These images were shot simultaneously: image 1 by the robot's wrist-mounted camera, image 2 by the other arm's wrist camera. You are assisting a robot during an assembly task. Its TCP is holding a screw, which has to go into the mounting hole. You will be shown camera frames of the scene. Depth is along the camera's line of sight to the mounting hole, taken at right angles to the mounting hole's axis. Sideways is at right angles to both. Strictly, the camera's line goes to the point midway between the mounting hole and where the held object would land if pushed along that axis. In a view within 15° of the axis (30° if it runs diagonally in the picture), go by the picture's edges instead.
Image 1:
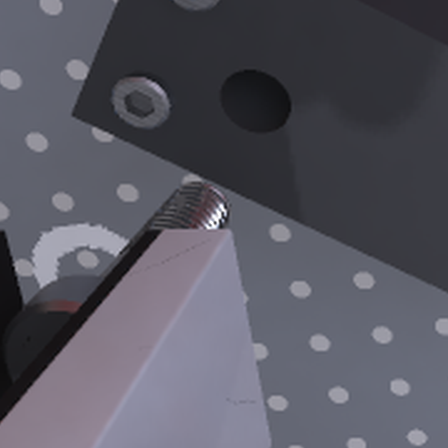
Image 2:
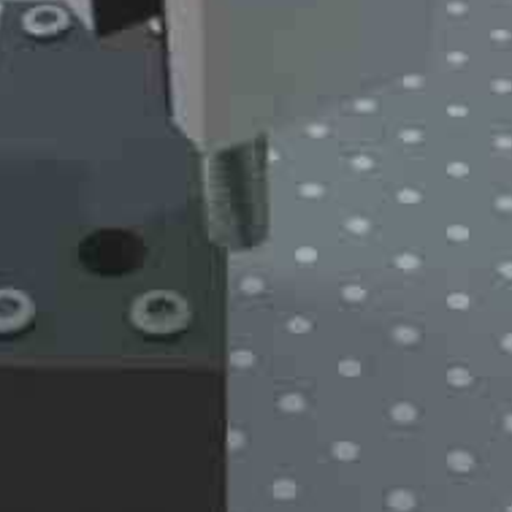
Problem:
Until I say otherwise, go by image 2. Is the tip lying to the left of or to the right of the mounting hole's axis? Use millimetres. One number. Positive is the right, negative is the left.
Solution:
+11.6
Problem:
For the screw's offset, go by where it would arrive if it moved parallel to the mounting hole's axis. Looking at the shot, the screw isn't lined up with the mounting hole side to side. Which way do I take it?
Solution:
Left
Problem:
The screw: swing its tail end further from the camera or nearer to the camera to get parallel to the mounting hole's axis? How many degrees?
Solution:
Further, 1°
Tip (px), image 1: (201,207)
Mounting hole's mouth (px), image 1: (255,101)
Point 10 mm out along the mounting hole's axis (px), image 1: (218,149)
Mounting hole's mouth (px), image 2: (112,252)
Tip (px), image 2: (238,231)
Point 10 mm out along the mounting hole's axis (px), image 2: (107,168)
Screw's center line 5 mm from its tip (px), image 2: (236,189)
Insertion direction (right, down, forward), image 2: [0.06, 0.84, 0.54]
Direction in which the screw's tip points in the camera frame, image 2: [0.09, 0.83, 0.55]
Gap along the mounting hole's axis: 2.7 mm
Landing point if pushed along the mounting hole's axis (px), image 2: (238,253)
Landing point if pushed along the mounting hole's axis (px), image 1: (211,194)
